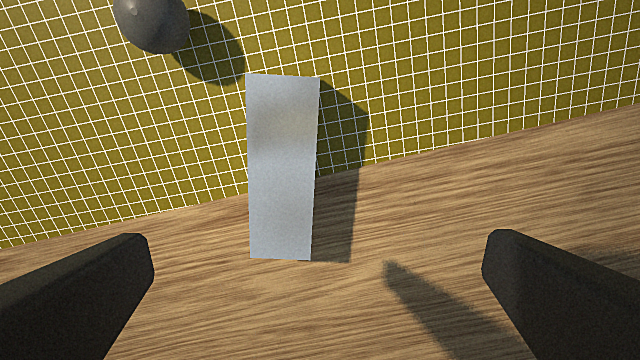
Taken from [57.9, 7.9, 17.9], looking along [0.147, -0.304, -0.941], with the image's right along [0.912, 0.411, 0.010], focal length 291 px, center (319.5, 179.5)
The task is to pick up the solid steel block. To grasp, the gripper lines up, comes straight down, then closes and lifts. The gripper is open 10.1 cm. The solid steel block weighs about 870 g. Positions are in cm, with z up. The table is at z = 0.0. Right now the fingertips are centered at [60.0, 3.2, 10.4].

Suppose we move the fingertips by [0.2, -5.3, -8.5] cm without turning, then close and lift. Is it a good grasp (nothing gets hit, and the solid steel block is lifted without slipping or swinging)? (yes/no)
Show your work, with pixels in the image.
Open fingertips: [206, 243] and [365, 241]
Their height above the table: 1.9 cm
Way in: clear.
The fingers overlap it by 1.0 cm from their tips.
Width at the pads: 3.7 cm
Once gripped, the pads press on it head-on.
Weight: about 870 g
Center of mass: [284, 169], 4.8 cm horizontally from the middle of where it's gripped
That's more twist than the pads can resist.
Answer: no
